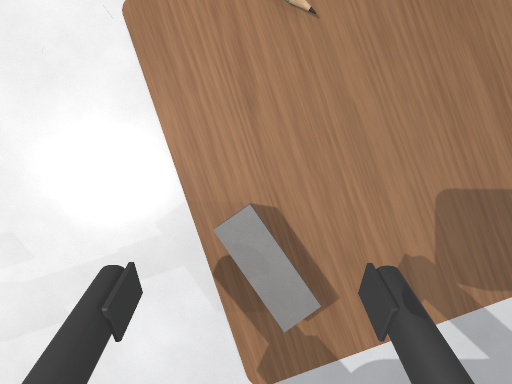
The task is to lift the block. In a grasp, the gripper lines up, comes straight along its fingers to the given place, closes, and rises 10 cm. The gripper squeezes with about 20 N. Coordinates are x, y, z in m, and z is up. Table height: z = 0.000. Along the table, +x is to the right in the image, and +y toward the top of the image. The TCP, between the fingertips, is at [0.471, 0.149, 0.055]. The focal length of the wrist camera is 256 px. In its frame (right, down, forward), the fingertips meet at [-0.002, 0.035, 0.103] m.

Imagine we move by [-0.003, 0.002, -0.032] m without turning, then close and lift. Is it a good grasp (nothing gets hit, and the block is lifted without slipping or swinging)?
No

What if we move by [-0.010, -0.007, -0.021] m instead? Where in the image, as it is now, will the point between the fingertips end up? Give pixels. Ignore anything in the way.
[231, 279]

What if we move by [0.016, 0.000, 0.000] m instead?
[290, 277]
